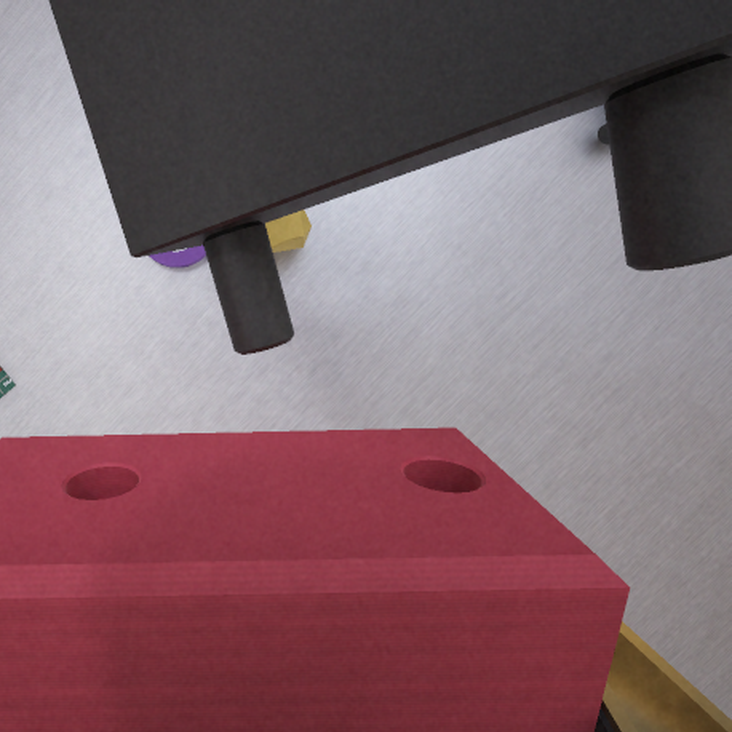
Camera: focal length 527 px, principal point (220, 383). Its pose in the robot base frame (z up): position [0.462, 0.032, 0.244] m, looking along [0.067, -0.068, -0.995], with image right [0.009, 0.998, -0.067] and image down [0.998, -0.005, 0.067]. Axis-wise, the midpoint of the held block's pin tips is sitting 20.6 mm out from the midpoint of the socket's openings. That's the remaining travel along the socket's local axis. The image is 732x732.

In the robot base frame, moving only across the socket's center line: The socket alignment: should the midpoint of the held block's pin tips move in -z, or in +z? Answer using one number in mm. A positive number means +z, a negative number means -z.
0
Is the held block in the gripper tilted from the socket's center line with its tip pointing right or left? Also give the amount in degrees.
16 degrees right
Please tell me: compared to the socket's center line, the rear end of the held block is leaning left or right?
left
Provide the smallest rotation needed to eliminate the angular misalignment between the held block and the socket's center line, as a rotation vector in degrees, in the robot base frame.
[-4, 5, -15]
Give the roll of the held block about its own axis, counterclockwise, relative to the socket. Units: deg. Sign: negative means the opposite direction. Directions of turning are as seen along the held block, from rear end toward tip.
-29
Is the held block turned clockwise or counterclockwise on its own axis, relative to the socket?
clockwise
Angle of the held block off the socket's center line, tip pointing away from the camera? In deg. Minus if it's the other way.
-2
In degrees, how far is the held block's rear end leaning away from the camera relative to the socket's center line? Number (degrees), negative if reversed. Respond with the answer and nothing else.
2
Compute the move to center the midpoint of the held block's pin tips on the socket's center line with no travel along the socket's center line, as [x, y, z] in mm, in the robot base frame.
[-0.1, -17.7, -0.4]
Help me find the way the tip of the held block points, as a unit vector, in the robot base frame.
[0.95, 0.27, -0.14]
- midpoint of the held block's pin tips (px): (434, 311)
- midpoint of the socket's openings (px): (271, 476)
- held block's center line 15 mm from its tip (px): (404, 172)
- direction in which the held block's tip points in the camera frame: [0.28, 0.94, 0.19]
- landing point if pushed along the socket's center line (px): (417, 479)
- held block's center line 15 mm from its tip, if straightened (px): (448, 164)
